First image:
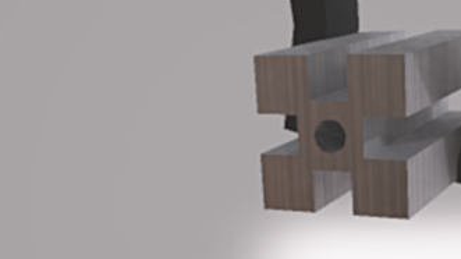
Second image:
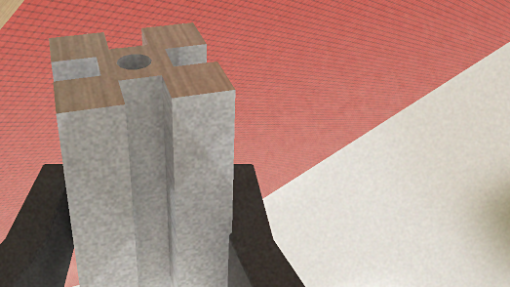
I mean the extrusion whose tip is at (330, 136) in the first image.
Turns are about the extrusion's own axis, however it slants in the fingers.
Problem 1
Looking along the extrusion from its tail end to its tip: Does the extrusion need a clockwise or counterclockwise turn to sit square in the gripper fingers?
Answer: counterclockwise
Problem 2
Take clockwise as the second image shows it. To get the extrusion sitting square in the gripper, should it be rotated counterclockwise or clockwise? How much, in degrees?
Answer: 14.5° clockwise
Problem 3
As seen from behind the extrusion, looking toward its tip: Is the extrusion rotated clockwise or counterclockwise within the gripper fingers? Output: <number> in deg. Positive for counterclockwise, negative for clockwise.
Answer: -14.5
